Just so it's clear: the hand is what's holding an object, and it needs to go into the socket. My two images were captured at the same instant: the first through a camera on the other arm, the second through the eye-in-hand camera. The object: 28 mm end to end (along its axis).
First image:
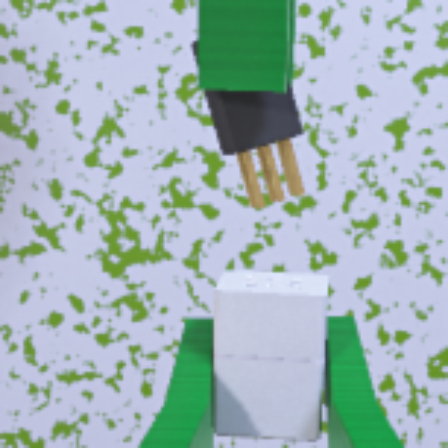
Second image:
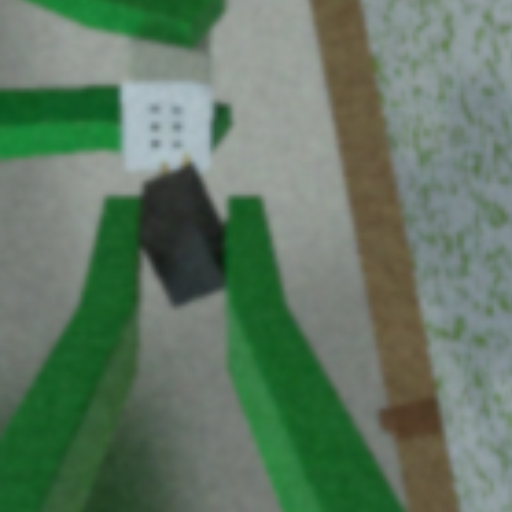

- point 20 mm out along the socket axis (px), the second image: (161, 211)

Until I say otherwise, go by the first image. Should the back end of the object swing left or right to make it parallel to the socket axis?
right

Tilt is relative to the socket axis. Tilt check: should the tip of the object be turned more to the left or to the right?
left
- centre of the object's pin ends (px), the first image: (278, 201)
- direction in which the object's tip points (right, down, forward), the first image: [0.27, 0.95, 0.16]
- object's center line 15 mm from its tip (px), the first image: (252, 109)
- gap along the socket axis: 12.6 mm
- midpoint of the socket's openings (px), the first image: (273, 282)
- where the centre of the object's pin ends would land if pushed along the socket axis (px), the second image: (187, 128)
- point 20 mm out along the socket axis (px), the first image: (277, 157)
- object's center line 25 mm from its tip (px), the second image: (183, 253)
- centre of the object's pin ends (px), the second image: (185, 179)

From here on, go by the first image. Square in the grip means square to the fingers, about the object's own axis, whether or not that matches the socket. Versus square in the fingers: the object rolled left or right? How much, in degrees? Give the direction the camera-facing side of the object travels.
right, 25°

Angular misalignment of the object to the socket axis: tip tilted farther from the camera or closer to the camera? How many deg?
closer, 2°
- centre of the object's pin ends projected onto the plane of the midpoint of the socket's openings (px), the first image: (275, 277)

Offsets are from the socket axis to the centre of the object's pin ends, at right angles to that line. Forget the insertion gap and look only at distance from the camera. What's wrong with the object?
Too far from the camera.

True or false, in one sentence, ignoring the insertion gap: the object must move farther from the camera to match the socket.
False, it must not move farther from the camera.

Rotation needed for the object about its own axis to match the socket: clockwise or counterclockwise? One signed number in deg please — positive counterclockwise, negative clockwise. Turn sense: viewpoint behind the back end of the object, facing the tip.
-25
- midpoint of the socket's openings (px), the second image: (166, 127)
